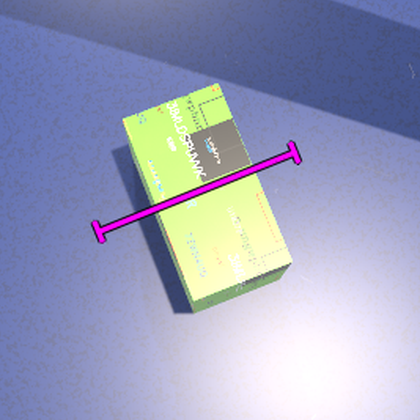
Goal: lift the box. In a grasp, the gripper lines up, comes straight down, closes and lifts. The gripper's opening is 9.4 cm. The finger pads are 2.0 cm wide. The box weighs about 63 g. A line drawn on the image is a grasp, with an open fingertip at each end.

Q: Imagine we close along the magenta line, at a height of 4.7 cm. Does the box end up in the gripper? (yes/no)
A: yes
